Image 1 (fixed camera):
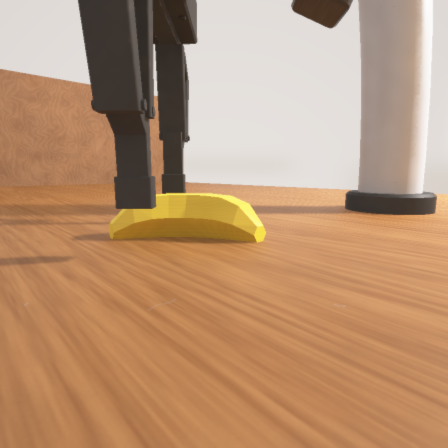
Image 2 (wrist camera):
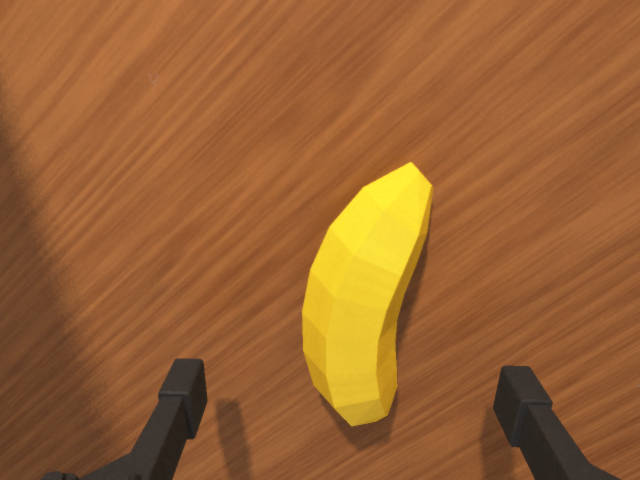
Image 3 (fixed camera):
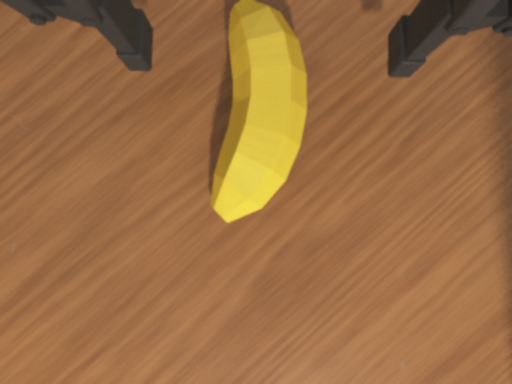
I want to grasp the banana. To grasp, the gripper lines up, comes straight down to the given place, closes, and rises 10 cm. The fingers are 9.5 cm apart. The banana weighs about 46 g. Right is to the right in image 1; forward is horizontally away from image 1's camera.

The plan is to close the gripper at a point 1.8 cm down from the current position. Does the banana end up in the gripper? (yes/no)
yes

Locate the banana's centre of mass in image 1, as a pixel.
(188, 216)
